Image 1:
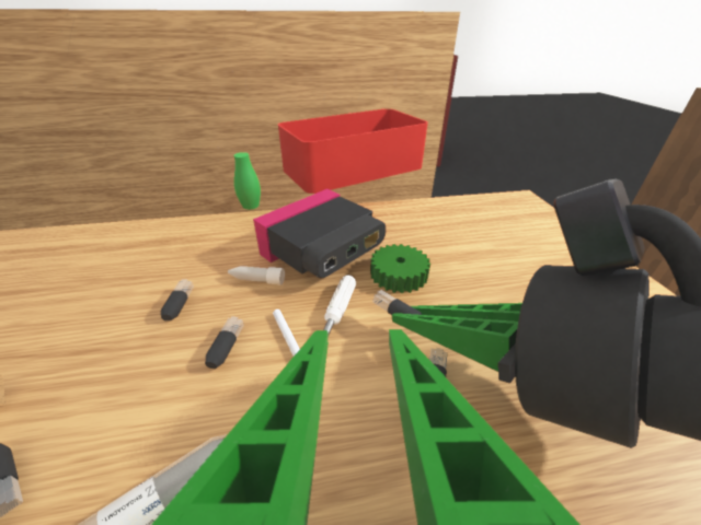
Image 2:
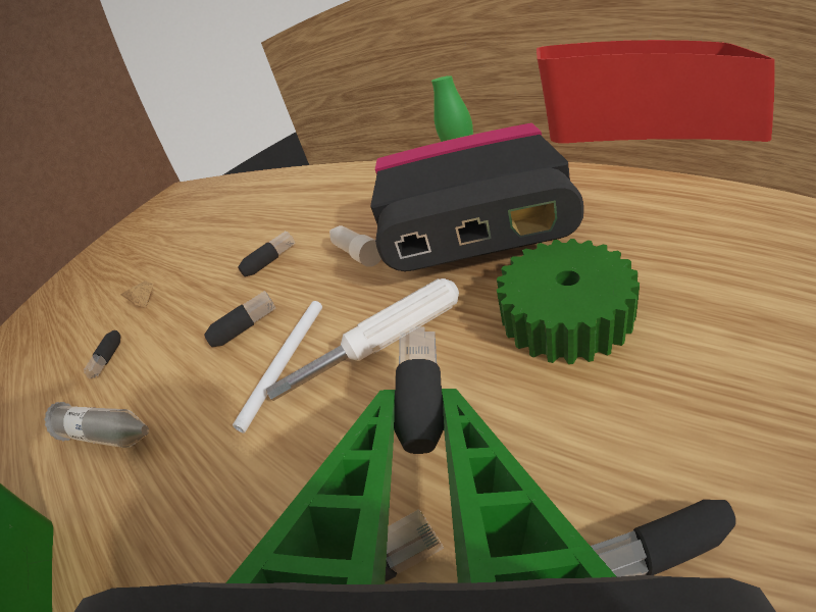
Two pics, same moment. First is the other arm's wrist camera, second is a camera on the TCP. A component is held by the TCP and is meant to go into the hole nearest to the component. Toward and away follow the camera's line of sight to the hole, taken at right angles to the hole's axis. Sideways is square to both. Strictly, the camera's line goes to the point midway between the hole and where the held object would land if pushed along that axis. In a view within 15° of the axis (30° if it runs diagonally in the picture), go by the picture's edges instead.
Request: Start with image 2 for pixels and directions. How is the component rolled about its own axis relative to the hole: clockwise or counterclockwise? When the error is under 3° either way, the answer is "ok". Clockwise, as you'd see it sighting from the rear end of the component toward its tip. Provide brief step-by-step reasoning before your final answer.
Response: Across its tip, its midline runs from (400, 338) to (434, 338)
Matched to the hole, that would run from (400, 341) to (434, 335)
So it's rolled about 14° clockwise
Answer: Clockwise
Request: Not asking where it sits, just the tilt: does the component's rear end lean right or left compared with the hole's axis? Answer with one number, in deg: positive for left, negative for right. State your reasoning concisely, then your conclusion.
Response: Tip at (417, 338)
30 mm back along its center line: (418, 410)
If it were straight, that would be at (418, 410)
The difference has a component of 0.0 px left
At about 3.51 px/mm, that's 0.0 / 3.51 = 0.0 mm
Its rear end leans asin(0.0 / 30) = 0° that way
Answer: 0
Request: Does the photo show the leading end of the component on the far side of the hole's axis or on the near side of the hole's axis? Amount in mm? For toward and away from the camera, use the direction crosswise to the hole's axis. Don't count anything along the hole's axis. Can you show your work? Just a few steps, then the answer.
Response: Image 2: tip at (417, 338), hole at (413, 246)
Image 1: tip at (377, 296), hole at (330, 264)
Let g be the gap along the axis, d the offset away from image 2's camera, and s the offset to the right in image 2
s ≈ 1.1 mm
In image 2 it looks 30.6 mm out along the axis: 0.51 g + 0.86 d - 0.01 s = 30.6
In image 1 it looks 45.5 mm out along the axis: 0.8 g + 0.33 d + 0.5 s = 45.5
Solving: g = 54.9 mm, d = 3.0 mm
Answer: 3.0 mm to the far side
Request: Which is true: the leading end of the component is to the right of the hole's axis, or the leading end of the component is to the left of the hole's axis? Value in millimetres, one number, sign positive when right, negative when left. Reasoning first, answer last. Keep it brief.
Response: Tip at (417, 338), hole at (413, 246)
Gap along the axis ≈ 54.6 mm
Pushed straight in, it lands at (415, 253)
Its miss has a component of 2.6 px right
Scale that way ≈ 2.28 px/mm
Offset = 2.6 / 2.28 = 1.1 mm
Answer: 1.1
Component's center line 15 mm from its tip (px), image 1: (392, 305)
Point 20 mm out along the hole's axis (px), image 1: (346, 274)
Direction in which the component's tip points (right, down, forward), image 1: [-0.72, -0.42, 0.56]
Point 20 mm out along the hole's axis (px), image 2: (413, 272)
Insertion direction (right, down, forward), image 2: [0.00, -0.63, 0.77]
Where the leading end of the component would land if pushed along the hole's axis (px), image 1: (330, 267)
